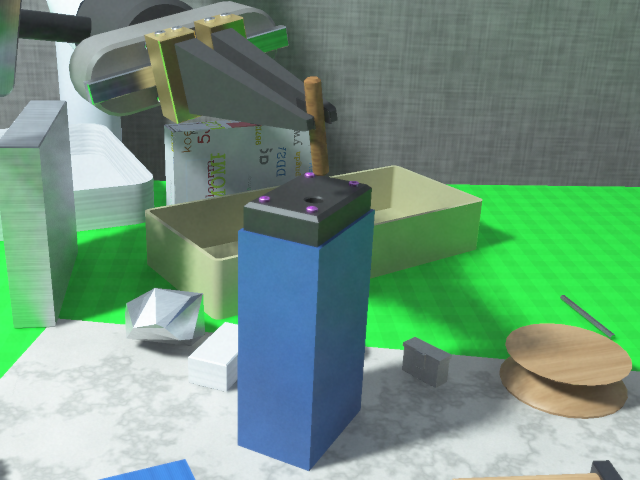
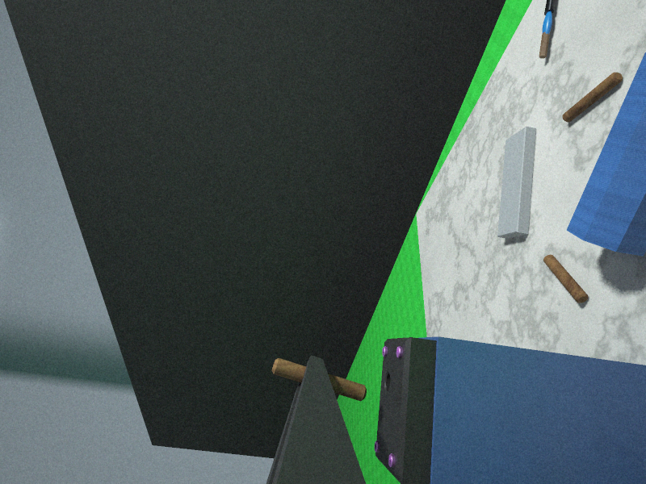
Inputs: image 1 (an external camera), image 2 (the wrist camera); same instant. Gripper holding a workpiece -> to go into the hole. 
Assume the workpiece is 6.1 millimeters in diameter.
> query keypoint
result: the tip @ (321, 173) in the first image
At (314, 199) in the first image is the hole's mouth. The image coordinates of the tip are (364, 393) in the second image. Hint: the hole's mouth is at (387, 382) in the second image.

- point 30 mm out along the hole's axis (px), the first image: (317, 119)

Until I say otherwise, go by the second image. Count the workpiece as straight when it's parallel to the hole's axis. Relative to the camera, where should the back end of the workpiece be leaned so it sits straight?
Away from the camera

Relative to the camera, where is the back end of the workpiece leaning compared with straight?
Toward the camera
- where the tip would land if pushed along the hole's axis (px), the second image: (386, 396)
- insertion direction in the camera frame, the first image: [-0.04, 0.93, 0.38]
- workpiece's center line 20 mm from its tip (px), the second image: (315, 378)
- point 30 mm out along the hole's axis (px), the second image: (311, 372)
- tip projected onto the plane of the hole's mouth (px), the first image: (320, 195)
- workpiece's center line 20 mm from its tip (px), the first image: (316, 123)

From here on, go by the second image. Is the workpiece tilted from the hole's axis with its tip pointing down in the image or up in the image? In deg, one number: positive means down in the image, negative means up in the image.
10

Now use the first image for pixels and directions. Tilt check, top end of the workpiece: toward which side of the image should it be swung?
Right

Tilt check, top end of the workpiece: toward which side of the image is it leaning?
Left
